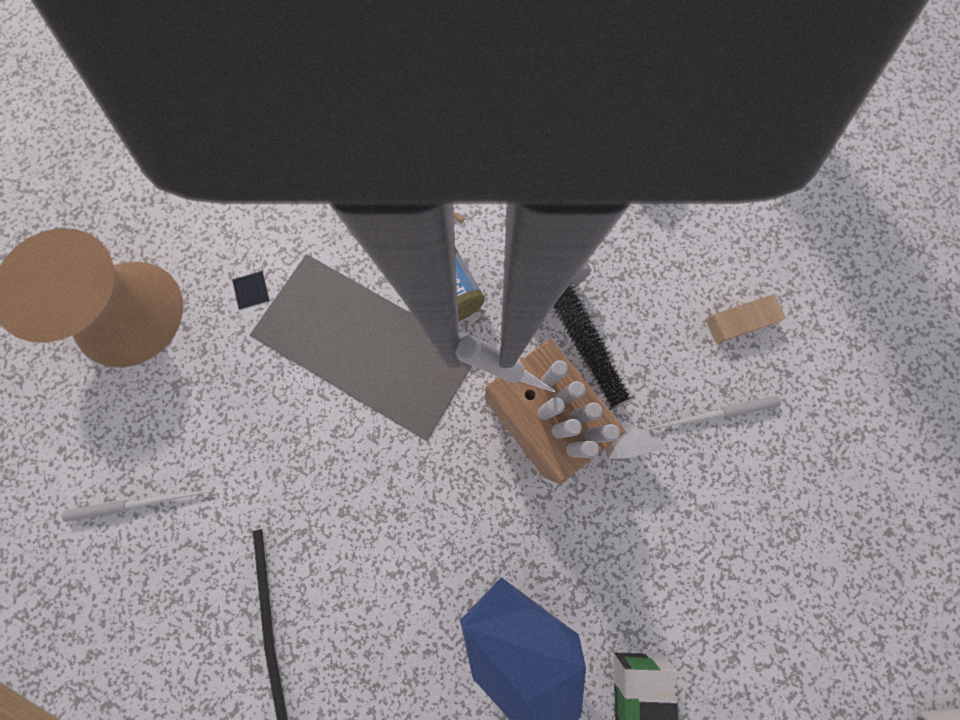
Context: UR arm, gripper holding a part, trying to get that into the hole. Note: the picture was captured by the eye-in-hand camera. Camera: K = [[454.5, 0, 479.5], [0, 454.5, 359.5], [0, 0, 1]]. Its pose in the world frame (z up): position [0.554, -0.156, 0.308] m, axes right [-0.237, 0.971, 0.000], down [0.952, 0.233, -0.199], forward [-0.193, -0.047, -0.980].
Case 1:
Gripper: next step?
Tilt the part's upper end 23° right, pivoting on its lower end. Move the part 6 mm left and 3 mm up in the image. Then guide it straight in.

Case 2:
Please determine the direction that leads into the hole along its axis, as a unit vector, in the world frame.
[0.00, 0.00, -1.00]

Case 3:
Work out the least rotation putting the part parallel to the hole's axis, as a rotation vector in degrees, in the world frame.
[-23, -5, 0]

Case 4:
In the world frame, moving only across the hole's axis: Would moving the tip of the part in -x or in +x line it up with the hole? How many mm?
-x, 2 mm
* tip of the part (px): (553, 391)
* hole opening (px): (530, 394)
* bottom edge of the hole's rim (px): (530, 400)
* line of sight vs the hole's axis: 9°
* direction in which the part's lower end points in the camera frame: [0.40, 0.18, 0.90]
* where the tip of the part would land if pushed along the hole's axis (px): (542, 400)
